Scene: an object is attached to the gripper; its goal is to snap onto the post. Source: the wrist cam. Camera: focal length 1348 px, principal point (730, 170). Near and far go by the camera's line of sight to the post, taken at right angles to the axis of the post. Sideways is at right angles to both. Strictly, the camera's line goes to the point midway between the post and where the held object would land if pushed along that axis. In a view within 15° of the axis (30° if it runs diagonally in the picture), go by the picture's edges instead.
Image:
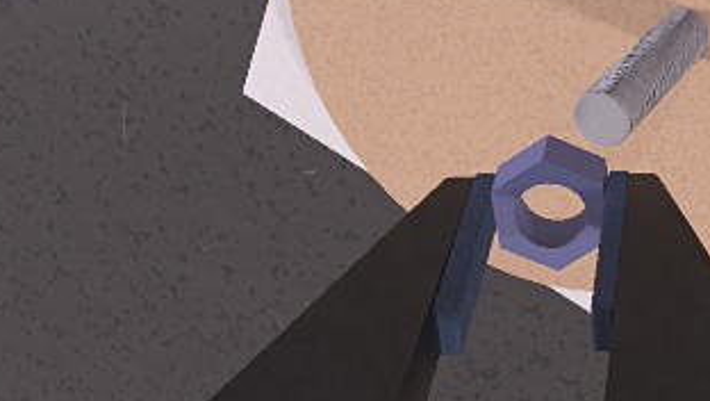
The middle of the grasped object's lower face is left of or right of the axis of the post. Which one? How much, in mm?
Right, 2.0 mm
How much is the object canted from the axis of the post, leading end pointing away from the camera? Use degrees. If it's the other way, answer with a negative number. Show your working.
Leading end at (556, 188)
10 mm back along its center line: (547, 230)
If it were straight, that would be at (517, 229)
The difference has a component of 16.2 px toward the camera
At about 6.74 px/mm, that's 16.2 / 6.74 = 2.4 mm
Its rear end leans asin(2.4 / 10) = 14° that way, so its leading end points away from the camera
Answer: 14
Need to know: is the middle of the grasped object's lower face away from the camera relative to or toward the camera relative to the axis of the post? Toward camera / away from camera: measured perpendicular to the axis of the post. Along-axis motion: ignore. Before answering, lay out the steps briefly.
Leading end at (556, 188), post at (600, 120)
Gap along the axis ≈ 13.6 mm
Pushed straight on, it lands at (602, 140)
Its miss has a component of 12.7 px away from the camera
Scale that way ≈ 6.36 px/mm
Offset = 12.7 / 6.36 = 2.0 mm
Answer: Away
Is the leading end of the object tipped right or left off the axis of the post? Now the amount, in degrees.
Left, 15°
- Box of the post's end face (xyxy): [572, 92, 628, 147]
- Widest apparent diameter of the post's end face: 60 px
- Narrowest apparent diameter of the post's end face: 49 px
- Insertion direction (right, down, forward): [0.33, -0.45, 0.83]
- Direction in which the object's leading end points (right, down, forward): [-0.02, -0.46, 0.89]
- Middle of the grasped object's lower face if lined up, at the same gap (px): (553, 167)
